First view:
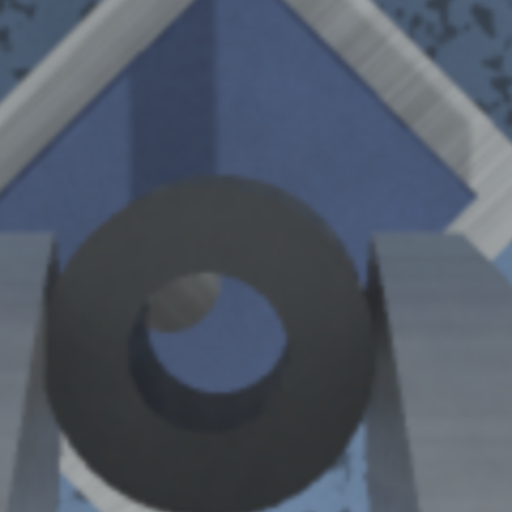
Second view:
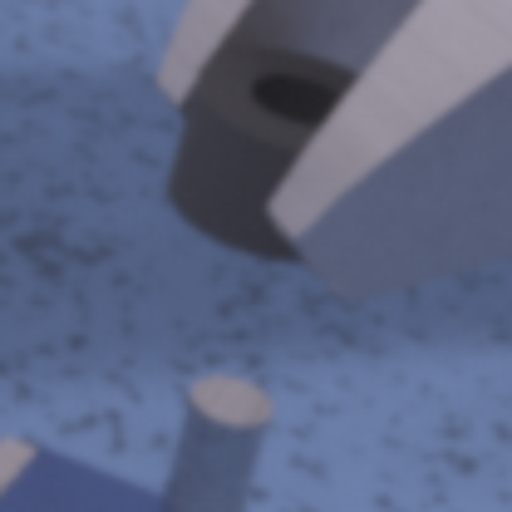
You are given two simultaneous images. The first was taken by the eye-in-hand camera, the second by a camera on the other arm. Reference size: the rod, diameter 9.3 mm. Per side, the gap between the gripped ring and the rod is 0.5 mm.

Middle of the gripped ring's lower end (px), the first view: (218, 321)
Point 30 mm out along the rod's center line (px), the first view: (154, 335)
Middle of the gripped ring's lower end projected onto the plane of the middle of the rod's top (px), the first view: (217, 282)
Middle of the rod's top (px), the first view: (167, 279)
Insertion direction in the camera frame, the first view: [0.00, -0.03, 1.00]
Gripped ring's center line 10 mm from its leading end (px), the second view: (290, 127)
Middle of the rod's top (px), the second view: (232, 401)
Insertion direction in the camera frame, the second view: [-0.13, 0.82, 0.56]
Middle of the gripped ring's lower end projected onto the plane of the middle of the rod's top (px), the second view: (217, 378)
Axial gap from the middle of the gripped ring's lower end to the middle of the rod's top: 22.4 mm
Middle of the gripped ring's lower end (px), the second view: (265, 207)
